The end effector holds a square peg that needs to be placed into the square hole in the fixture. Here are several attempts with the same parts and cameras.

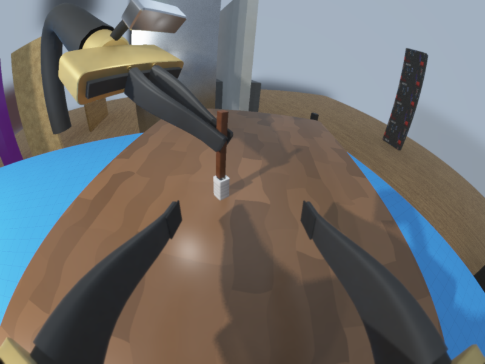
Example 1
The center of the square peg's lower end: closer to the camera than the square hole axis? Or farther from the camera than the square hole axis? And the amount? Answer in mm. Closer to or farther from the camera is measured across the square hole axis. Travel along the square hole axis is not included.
1 mm farther
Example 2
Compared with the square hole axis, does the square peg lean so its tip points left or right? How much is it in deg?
0.7° left
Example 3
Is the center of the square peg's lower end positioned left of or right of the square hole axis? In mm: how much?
1 mm left
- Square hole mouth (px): [221, 177]
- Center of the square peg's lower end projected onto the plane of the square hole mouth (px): [220, 176]
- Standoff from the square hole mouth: 1 mm

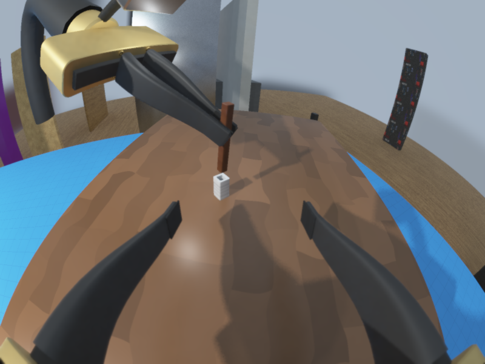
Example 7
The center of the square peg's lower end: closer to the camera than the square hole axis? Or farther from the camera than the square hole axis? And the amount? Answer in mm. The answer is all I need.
2 mm closer
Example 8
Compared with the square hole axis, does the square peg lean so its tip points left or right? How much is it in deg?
2.9° left
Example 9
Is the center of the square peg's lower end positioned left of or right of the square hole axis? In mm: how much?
0 mm
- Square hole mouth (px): [221, 177]
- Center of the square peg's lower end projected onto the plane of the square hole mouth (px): [221, 178]
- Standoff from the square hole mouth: 10 mm
